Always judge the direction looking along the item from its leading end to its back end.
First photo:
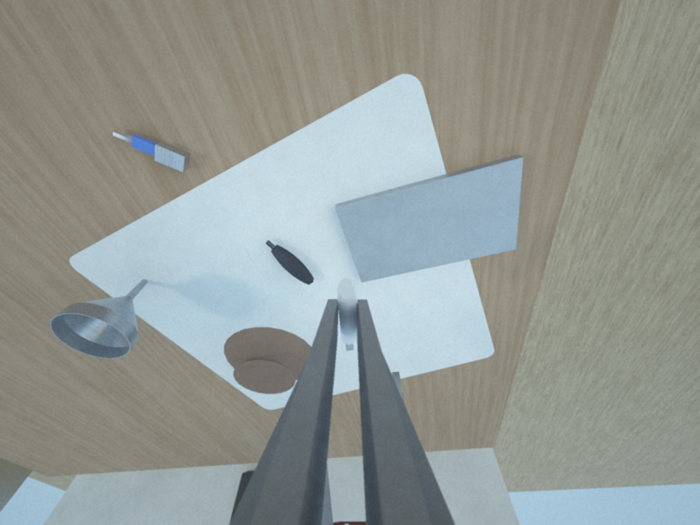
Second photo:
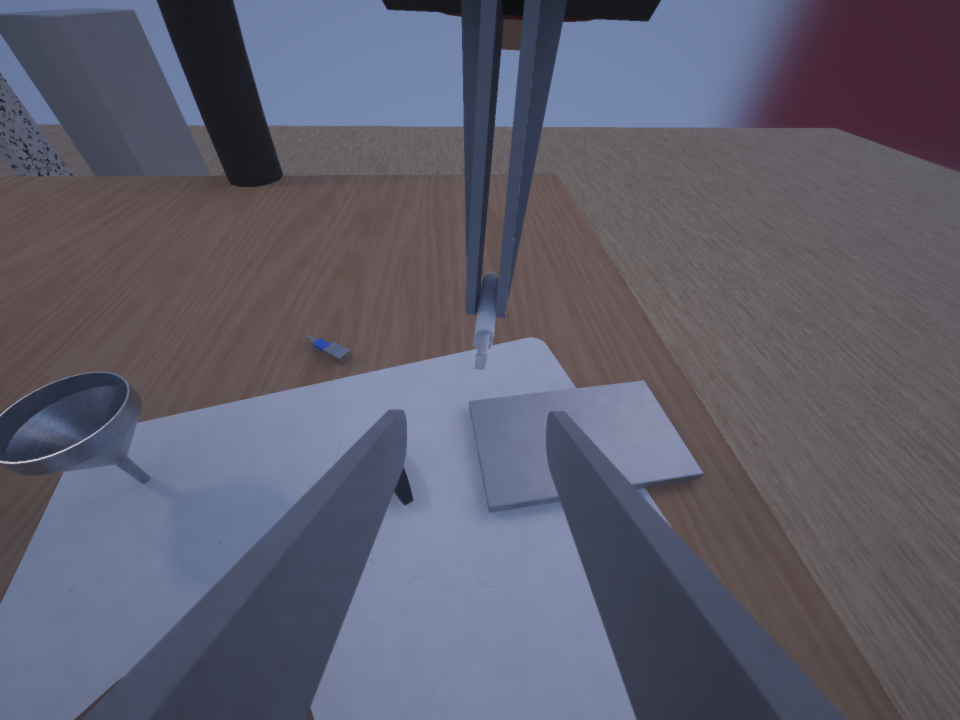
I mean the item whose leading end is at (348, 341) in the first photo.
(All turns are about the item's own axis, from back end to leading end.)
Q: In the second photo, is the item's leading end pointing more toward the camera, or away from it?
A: Toward
